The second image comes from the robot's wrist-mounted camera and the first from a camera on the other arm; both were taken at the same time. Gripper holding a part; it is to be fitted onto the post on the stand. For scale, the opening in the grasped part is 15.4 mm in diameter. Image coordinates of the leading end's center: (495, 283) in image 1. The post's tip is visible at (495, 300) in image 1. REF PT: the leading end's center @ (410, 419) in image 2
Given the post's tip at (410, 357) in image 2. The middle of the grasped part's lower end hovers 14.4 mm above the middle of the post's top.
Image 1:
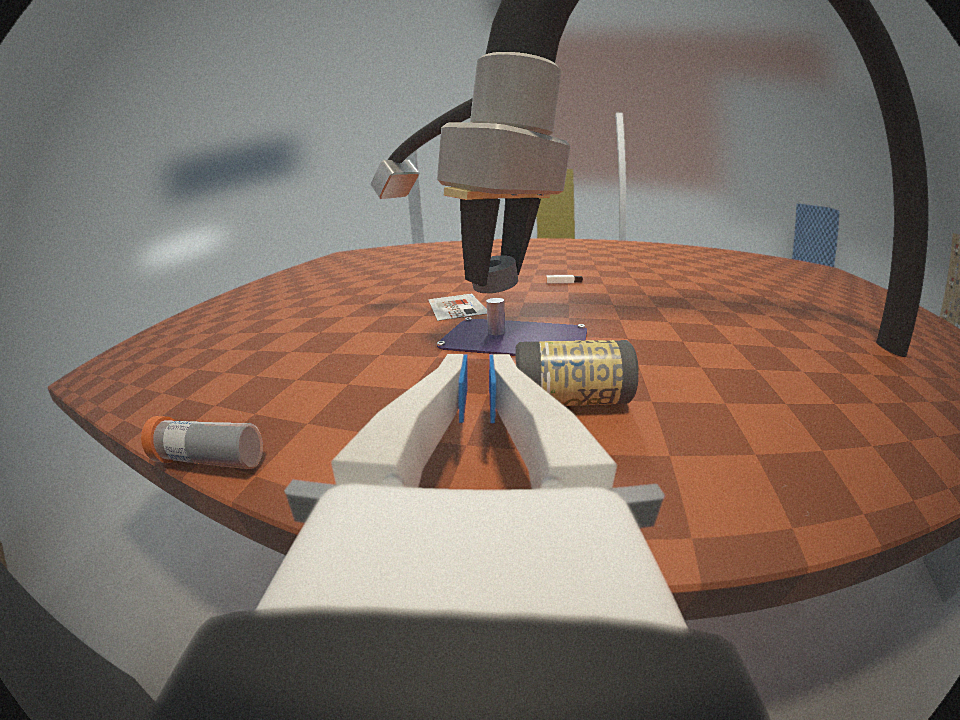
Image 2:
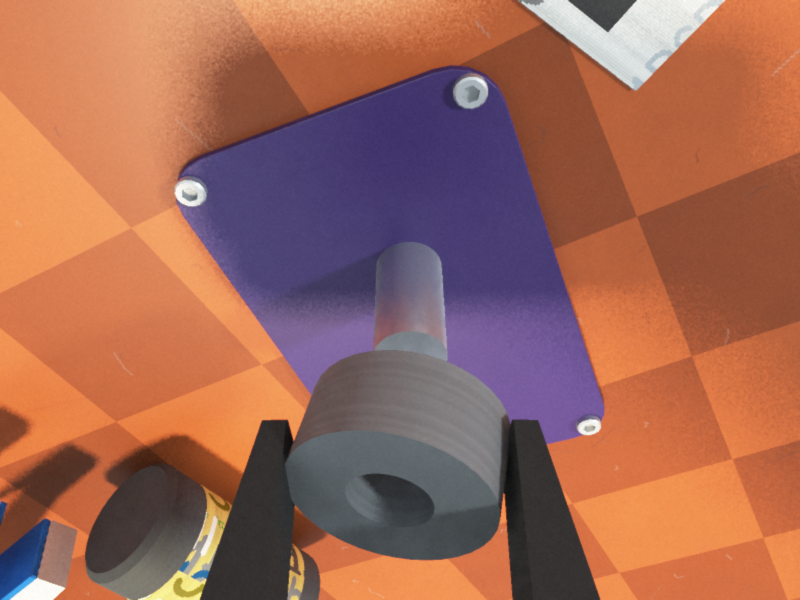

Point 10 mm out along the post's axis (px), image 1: (494, 288)
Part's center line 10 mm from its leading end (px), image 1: (493, 272)
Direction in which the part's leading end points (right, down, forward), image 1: [0.19, 0.81, 0.56]
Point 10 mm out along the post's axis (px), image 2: (410, 396)
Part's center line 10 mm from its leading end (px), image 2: (398, 464)
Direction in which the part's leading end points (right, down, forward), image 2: [0.21, -0.66, 0.72]
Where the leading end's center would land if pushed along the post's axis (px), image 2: (409, 363)
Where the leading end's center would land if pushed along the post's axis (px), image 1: (496, 300)
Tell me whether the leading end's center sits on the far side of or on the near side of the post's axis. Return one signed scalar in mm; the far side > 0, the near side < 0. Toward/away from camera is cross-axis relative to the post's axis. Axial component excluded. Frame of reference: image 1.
-1.1
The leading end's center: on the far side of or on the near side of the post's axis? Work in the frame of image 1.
Near side
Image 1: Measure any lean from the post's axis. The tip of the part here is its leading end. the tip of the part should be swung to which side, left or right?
left
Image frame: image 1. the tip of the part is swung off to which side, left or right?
right
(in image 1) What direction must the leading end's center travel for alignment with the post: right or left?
Left
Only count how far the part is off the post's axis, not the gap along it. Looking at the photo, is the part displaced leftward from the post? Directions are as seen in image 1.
No
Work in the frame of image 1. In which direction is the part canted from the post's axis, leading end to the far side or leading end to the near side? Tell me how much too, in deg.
10° to the far side
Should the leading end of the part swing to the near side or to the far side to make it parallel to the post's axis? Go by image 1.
Near side
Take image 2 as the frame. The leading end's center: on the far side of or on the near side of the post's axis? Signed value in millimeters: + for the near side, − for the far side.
-1.5
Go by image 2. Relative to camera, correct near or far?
Near
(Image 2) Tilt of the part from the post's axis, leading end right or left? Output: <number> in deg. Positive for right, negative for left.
12
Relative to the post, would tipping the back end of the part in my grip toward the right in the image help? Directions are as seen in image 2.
Yes
